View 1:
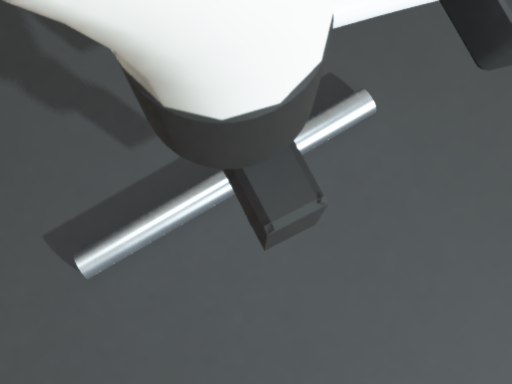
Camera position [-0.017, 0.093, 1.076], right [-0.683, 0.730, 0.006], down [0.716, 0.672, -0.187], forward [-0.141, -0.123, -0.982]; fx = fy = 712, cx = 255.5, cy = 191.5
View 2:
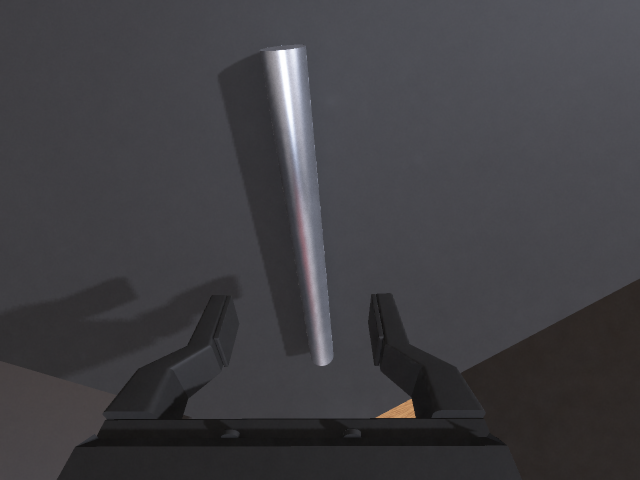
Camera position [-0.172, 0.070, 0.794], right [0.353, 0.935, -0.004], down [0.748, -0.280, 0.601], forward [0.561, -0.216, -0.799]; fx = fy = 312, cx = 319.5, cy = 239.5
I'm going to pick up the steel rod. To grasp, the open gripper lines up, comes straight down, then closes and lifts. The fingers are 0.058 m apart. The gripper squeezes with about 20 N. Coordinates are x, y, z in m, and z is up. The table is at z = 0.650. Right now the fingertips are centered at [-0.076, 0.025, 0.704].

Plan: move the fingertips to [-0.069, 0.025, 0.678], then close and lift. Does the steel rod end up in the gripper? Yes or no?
No

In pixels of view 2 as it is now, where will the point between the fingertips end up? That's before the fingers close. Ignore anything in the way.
[310, 278]

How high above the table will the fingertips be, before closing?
0.028 m

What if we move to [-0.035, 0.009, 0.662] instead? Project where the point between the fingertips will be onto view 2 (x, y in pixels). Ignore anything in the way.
[306, 303]

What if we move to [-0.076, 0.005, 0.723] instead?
[252, 356]

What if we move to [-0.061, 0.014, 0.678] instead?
[296, 295]

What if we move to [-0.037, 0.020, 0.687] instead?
[321, 331]
